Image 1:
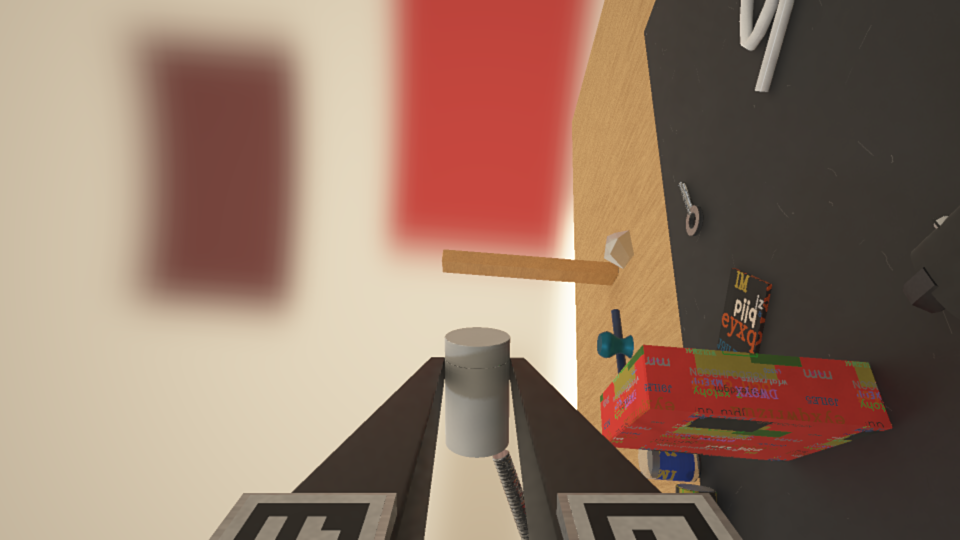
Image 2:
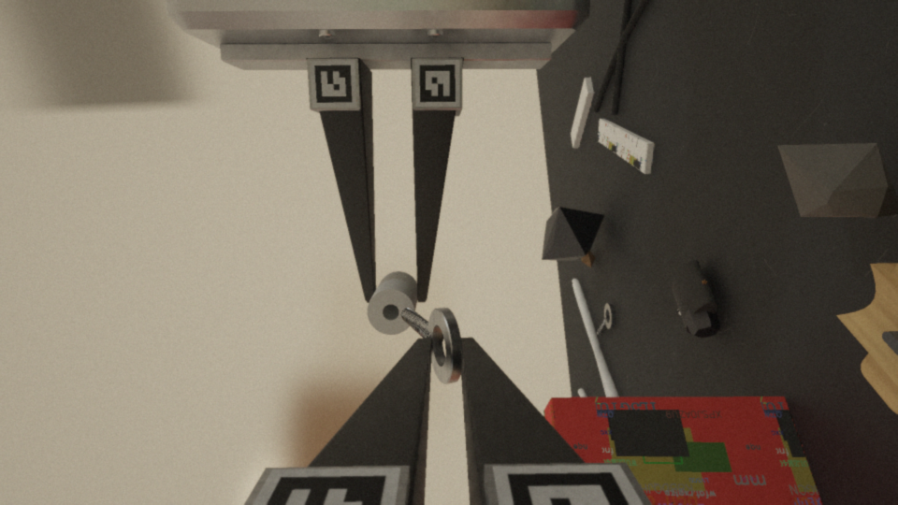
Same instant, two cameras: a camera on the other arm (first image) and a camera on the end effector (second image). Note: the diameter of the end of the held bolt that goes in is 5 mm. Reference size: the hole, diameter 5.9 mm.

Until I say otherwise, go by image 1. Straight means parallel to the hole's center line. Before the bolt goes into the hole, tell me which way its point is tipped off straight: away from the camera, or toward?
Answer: Away
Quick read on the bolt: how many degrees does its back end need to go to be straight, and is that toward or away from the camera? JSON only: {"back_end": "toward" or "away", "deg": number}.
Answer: {"back_end": "away", "deg": 4.2}
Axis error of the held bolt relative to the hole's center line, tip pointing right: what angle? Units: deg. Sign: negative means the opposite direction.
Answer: -19.6
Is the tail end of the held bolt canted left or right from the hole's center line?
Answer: Right
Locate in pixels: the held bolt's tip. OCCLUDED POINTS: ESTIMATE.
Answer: x=500, y=454
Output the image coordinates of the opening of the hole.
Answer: x=477, y=440
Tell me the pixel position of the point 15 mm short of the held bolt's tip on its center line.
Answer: x=518, y=505
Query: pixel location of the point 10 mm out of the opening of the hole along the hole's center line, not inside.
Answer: x=476, y=475
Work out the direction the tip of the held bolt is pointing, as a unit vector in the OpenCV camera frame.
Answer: [-0.33, -0.94, -0.06]
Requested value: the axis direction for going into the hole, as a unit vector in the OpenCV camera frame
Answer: [0.00, -0.99, -0.14]
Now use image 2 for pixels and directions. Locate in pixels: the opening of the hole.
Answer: x=390, y=312
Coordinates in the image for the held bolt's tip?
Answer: x=407, y=314
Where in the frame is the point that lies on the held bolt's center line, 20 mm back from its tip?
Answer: x=424, y=328
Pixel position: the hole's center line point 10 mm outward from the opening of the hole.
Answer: x=387, y=321
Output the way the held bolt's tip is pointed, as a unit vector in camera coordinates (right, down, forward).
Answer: [-0.34, -0.07, 0.94]
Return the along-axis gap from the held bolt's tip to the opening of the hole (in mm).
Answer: 3.7
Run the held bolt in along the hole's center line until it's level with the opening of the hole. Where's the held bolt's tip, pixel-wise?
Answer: x=408, y=311
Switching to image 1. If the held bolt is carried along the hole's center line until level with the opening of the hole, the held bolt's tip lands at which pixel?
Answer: x=500, y=441
